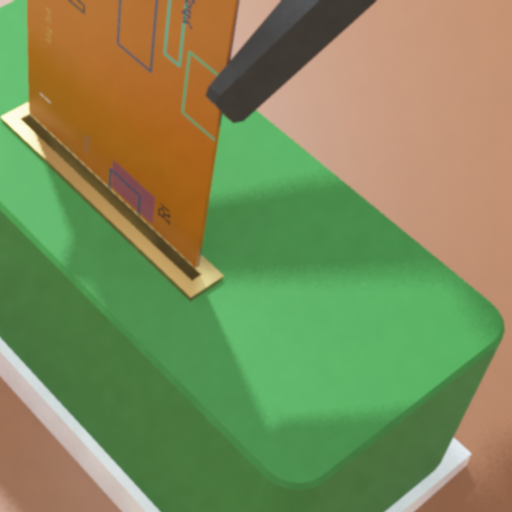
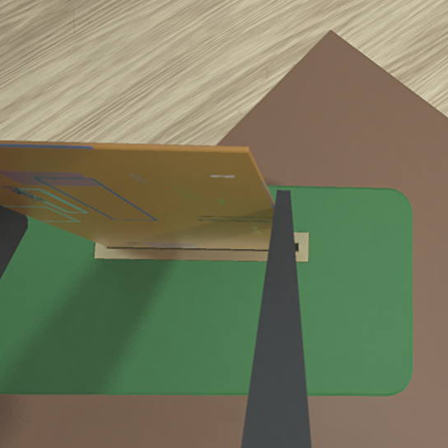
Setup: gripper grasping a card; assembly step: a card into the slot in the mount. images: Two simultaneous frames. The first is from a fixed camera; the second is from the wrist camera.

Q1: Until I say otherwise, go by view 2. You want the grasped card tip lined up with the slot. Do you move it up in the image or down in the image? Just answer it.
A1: up
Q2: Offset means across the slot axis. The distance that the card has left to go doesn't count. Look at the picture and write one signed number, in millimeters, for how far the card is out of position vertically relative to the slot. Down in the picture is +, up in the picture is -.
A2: +0.7 mm
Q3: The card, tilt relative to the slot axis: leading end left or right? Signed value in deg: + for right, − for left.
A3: 0
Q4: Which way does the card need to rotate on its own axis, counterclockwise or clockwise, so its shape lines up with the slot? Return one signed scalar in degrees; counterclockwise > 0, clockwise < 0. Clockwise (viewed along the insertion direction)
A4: 0
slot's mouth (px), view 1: (107, 192)
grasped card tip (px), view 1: (109, 186)
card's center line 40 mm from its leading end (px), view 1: (118, 36)
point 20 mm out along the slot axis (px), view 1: (110, 123)
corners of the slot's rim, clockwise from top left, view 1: (21, 118), (30, 113), (201, 273), (192, 279)
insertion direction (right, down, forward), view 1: [-0.04, 0.61, 0.79]
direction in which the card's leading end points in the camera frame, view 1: [-0.04, 0.61, 0.79]
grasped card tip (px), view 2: (201, 247)
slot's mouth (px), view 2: (202, 245)
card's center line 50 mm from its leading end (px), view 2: (141, 206)
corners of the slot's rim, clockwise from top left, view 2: (106, 239), (298, 242), (297, 251), (106, 247)
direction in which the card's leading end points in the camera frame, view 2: [-0.05, 0.13, 0.99]
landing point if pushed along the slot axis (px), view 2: (203, 247)
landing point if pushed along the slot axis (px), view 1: (109, 190)
